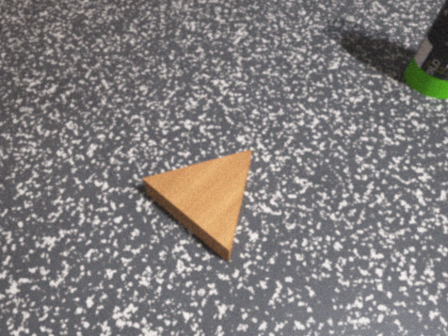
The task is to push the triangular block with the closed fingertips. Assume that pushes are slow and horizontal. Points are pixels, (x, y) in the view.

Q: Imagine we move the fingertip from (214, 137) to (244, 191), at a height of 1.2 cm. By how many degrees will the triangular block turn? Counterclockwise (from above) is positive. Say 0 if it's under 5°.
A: -48
